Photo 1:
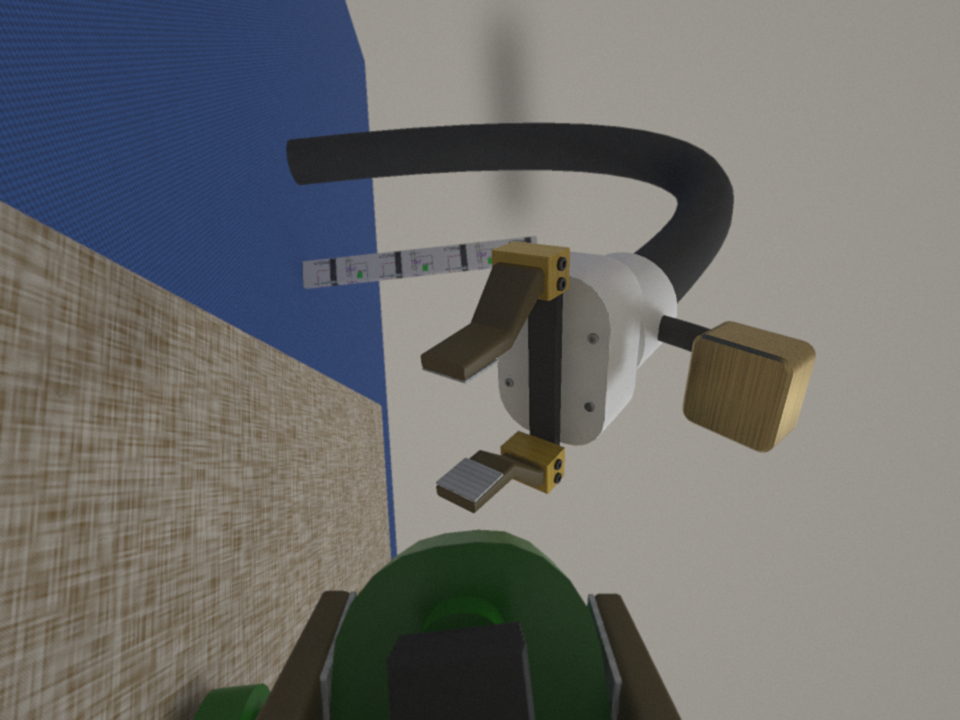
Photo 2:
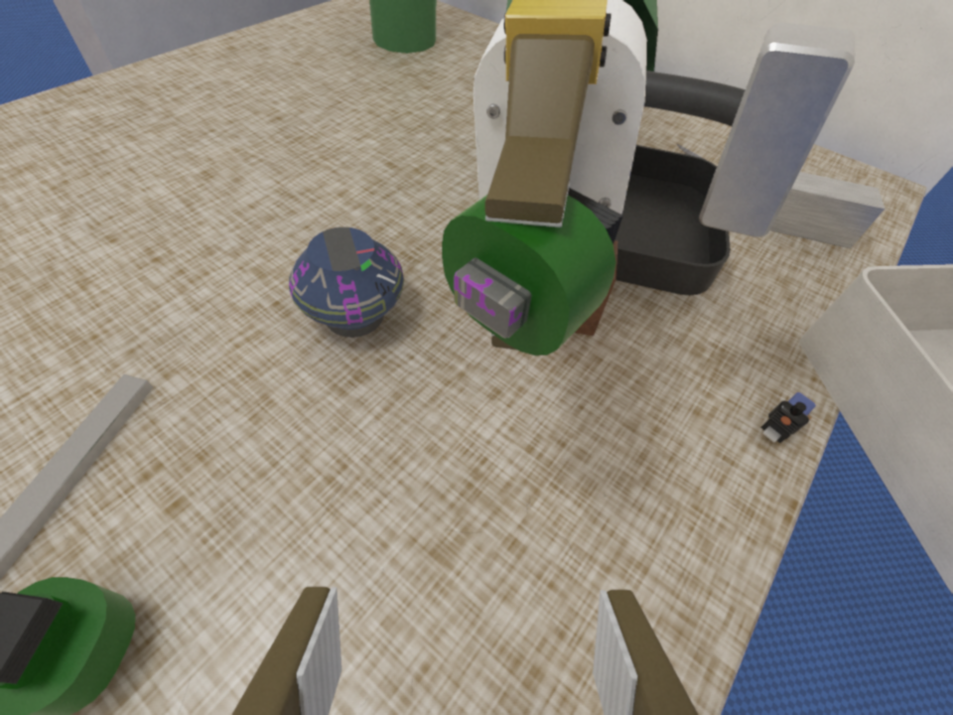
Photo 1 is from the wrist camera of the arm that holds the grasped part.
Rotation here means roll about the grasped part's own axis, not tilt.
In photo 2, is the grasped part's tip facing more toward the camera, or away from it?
Toward
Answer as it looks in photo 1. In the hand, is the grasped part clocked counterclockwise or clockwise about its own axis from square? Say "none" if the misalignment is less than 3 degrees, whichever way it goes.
Counterclockwise
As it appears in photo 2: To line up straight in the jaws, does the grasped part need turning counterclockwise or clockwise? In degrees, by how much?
Counterclockwise, 7 degrees
